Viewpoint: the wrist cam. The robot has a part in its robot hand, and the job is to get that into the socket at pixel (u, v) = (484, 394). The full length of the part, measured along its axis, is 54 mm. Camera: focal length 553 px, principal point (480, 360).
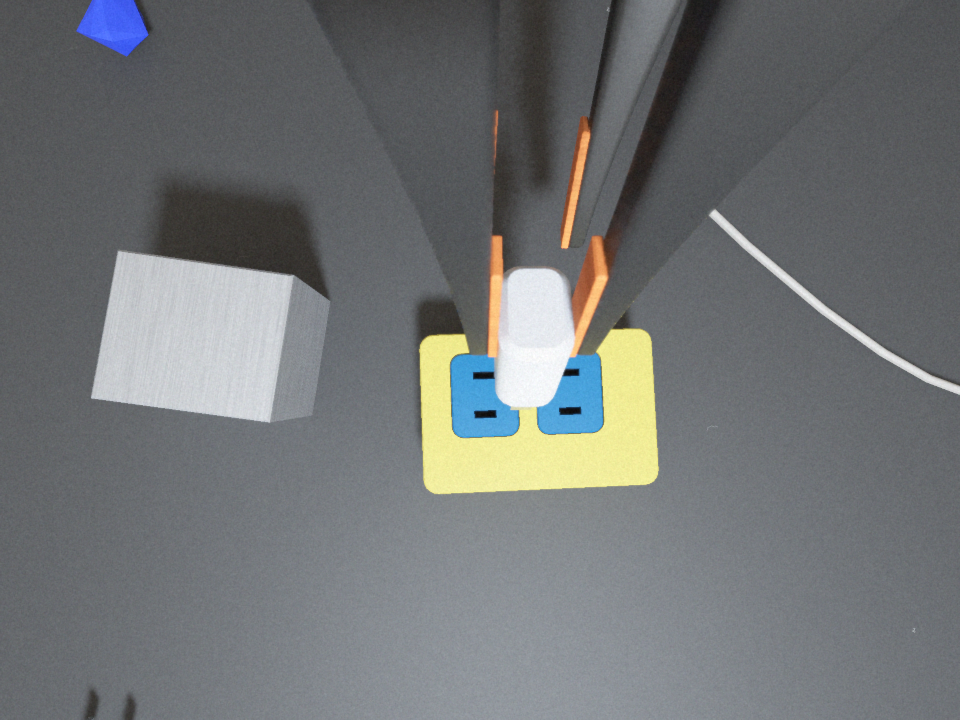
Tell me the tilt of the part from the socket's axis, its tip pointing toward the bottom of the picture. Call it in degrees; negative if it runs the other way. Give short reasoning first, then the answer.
Tip at (520, 388)
50 mm back along its center line: (534, 315)
If it were straight, that would be at (545, 387)
The difference has a component of 72.9 px toward the top of the picture
At about 4.43 px/mm, that's 72.9 / 4.43 = 16.5 mm
Its rear end leans asin(16.5 / 50) = 19° that way, so its tip points toward the bottom of the picture
=> 19

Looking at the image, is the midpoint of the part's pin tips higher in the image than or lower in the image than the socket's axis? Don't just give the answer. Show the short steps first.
Tip at (520, 388), socket at (484, 394)
Gap along the axis ≈ 9.5 mm
Pushed straight in, it lands at (516, 388)
Its miss has a component of 6.1 px toward the top of the picture
Scale that way ≈ 3.05 px/mm
Offset = 6.1 / 3.05 = 2.0 mm
=> Higher

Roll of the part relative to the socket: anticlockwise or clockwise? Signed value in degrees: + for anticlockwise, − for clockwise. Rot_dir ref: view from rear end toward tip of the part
-3

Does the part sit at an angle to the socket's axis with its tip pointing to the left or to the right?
Right

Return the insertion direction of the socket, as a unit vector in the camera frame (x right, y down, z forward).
[-0.04, 0.06, 1.00]

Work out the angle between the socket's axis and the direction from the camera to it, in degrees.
3

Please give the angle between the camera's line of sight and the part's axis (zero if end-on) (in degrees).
20

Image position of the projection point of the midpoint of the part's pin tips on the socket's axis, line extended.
(486, 394)
